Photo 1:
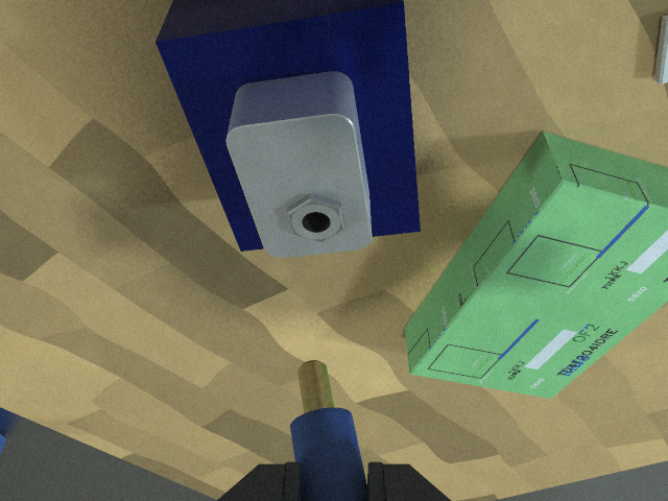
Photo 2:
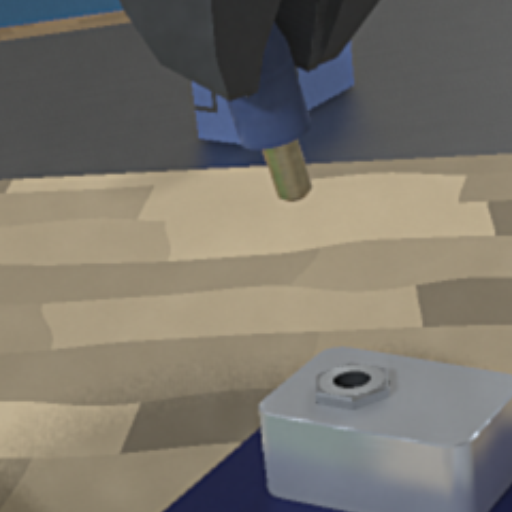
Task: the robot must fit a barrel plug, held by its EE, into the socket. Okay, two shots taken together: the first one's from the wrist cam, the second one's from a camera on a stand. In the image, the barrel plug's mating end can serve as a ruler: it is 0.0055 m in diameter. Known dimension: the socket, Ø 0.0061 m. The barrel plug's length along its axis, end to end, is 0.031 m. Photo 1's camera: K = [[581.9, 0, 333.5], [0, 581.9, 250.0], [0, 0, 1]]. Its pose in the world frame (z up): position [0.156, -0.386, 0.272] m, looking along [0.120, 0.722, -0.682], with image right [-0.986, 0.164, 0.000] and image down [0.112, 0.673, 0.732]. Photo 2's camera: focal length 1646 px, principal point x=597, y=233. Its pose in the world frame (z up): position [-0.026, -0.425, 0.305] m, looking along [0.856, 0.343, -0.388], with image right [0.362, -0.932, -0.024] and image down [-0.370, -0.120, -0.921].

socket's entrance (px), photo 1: x=316, y=222
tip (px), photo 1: x=311, y=365
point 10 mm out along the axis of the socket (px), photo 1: x=315, y=257
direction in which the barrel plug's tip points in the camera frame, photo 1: [-0.18, -0.77, 0.61]
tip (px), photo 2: x=296, y=195
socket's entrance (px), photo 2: x=351, y=379
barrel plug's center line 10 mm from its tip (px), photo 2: x=278, y=138
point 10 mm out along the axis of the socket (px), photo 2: x=346, y=323
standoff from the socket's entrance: 29.7 mm
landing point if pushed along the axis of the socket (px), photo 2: x=313, y=367
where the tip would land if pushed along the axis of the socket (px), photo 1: x=314, y=248

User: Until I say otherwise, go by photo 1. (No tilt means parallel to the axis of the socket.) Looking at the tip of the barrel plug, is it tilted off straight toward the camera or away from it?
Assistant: Toward

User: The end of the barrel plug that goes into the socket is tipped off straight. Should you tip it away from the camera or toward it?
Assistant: away

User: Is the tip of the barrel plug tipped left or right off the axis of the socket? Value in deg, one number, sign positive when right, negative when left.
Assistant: -11

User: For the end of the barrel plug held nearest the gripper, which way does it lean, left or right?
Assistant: right

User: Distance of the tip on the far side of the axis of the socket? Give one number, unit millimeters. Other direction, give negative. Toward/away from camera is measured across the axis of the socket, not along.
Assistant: 8.1

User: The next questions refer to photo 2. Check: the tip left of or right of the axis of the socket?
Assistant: left

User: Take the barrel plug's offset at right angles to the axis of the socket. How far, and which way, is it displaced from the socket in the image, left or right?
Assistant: 5.7 mm left
